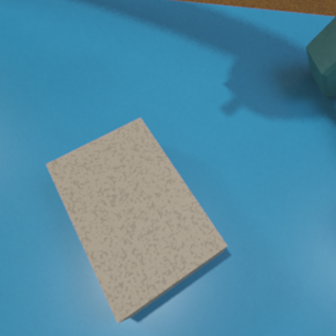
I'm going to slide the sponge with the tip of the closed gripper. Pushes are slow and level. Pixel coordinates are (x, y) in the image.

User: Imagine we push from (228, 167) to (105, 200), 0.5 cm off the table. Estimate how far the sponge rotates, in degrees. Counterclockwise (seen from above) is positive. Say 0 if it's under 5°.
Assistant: 39
